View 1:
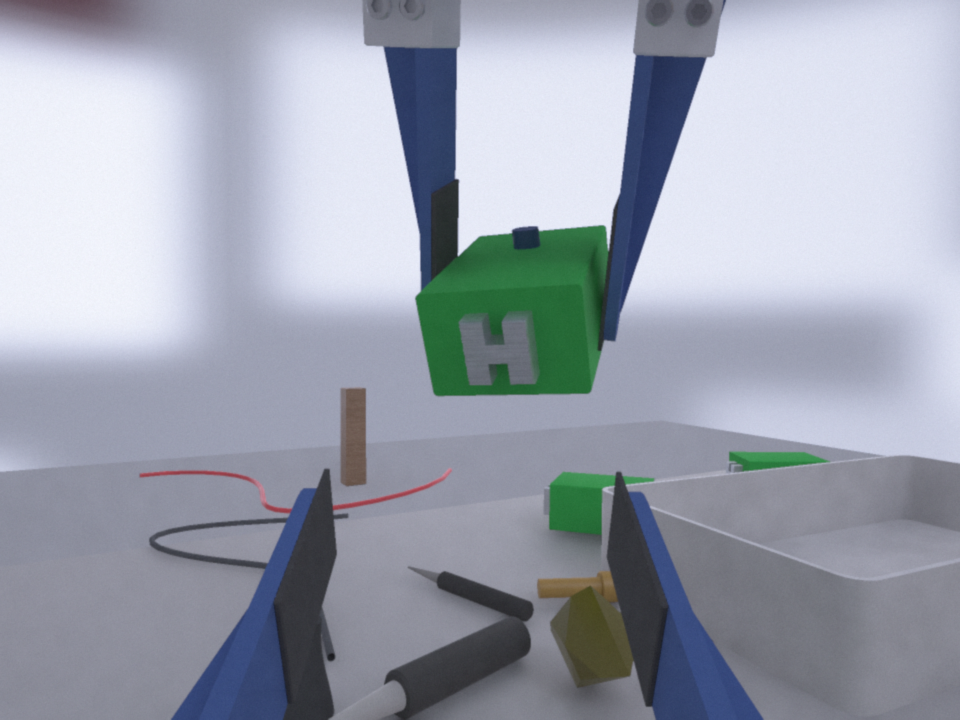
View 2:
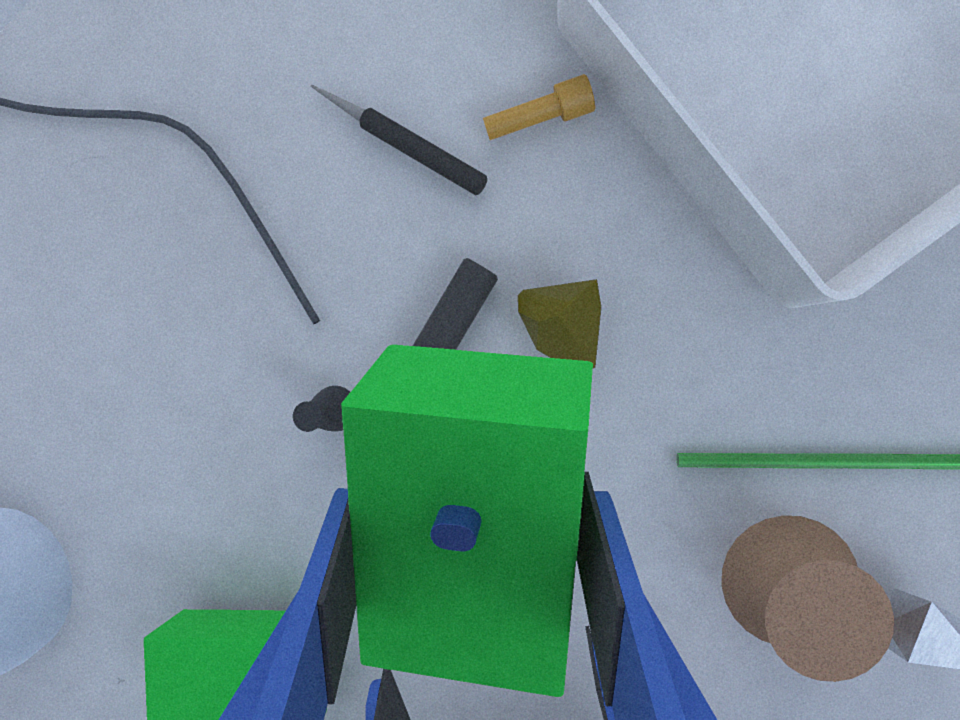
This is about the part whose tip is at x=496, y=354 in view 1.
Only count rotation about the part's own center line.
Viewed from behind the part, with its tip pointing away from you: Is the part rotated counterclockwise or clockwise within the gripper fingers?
clockwise
